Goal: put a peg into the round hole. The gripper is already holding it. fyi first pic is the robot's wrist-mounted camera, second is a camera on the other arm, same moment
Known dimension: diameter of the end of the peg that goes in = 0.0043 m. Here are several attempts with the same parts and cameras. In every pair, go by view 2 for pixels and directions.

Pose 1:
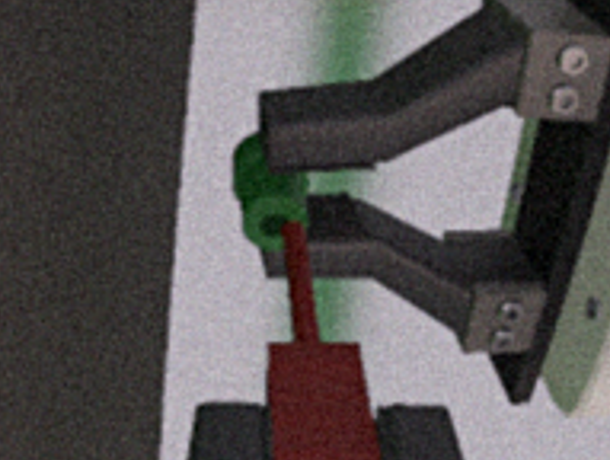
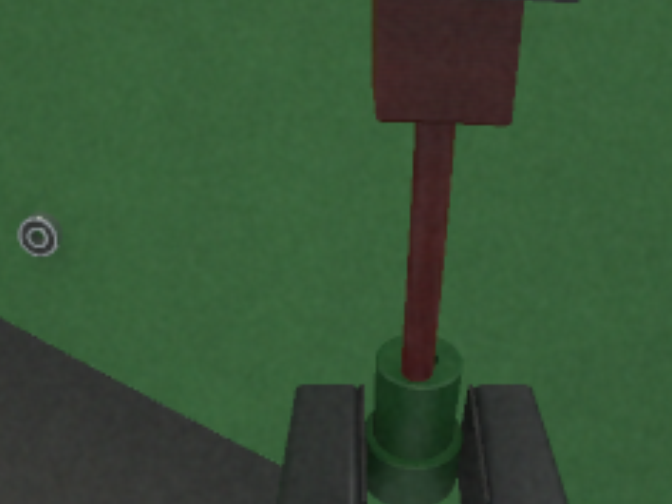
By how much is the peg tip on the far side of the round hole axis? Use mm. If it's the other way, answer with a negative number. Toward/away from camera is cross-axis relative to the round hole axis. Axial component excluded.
-3.4
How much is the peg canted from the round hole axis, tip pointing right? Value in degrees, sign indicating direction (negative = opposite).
0.0
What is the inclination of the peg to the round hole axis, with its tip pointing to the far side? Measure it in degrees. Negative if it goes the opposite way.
0.0
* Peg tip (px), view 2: [416, 372]
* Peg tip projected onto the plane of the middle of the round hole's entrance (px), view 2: [416, 374]

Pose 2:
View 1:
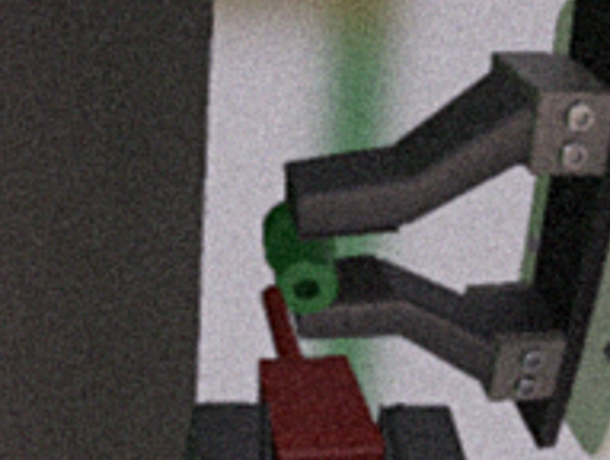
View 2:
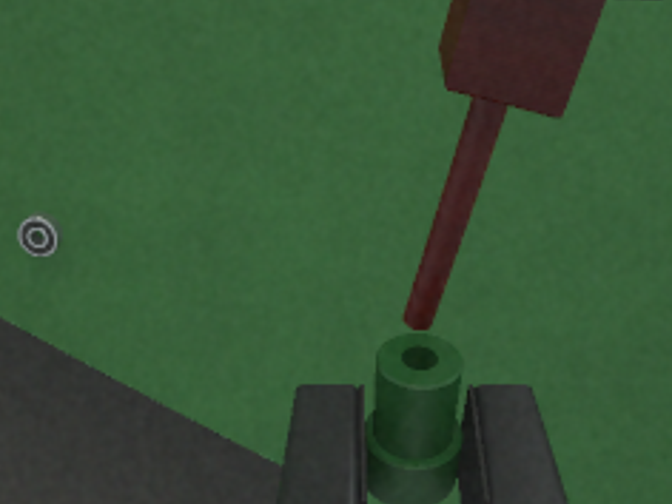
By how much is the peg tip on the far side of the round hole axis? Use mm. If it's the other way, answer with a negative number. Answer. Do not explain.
6.8
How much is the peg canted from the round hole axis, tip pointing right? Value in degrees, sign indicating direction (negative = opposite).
-11.2
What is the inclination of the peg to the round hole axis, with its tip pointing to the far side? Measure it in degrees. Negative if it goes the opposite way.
2.7
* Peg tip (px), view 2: [417, 321]
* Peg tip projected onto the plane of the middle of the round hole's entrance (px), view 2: [416, 327]

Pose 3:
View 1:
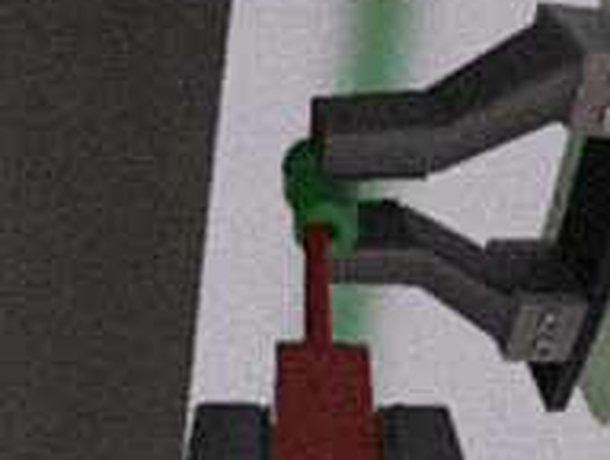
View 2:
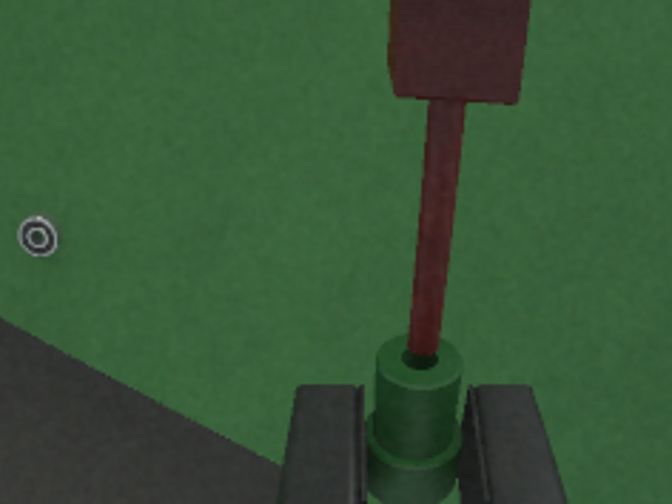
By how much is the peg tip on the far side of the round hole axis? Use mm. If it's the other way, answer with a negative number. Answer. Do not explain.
2.2
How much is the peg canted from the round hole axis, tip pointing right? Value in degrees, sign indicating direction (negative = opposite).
-1.0
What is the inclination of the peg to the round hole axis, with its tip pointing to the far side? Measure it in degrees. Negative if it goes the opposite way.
-1.9
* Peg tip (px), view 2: [422, 346]
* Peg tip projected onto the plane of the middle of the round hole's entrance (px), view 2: [422, 348]
